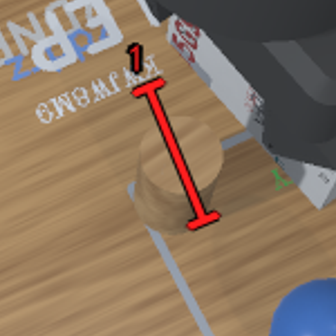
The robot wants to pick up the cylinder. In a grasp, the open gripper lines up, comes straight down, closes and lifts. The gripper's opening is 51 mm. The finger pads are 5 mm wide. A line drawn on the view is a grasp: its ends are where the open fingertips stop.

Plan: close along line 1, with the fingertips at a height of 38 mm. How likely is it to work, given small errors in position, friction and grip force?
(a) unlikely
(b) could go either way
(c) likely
c
